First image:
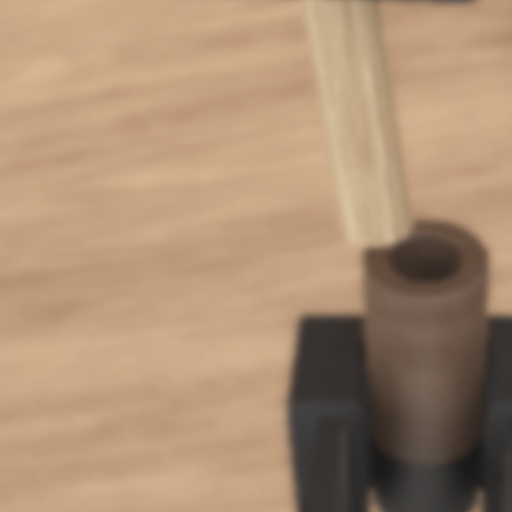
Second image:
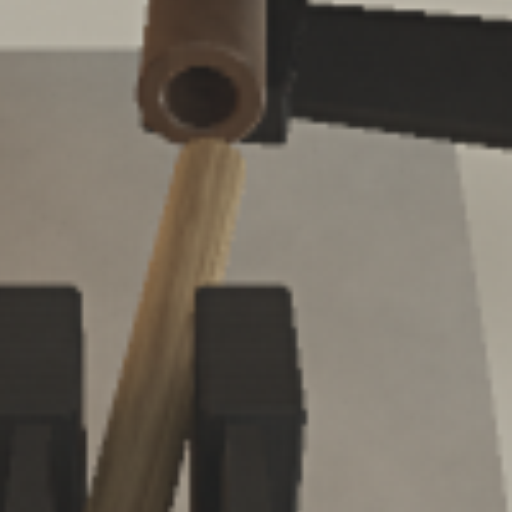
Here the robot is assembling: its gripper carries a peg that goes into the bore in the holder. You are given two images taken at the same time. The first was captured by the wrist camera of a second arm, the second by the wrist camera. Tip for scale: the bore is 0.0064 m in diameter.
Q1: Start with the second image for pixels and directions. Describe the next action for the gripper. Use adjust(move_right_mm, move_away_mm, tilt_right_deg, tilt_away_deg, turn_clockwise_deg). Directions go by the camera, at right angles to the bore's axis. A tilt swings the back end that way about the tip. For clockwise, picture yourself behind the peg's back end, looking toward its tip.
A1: adjust(-1.3, -4.0, 7, -7, 0)
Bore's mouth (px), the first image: [426, 255]
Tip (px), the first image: [378, 227]
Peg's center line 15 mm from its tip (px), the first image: [351, 65]
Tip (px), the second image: [211, 165]
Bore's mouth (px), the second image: [200, 99]
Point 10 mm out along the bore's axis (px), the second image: [196, 166]
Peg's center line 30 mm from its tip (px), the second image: [146, 437]
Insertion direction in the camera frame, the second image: [0.09, -0.63, 0.77]
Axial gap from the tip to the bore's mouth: 4.1 mm
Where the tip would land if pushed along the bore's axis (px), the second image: [213, 138]
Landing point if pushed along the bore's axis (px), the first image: [379, 264]
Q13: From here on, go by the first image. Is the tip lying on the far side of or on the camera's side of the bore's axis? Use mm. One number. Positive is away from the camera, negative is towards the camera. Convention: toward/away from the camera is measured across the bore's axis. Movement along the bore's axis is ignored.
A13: -1.1
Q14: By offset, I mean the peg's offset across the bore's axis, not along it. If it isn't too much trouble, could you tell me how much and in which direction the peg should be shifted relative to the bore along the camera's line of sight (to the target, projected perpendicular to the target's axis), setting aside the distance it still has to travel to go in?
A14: 1.1 mm away from the camera
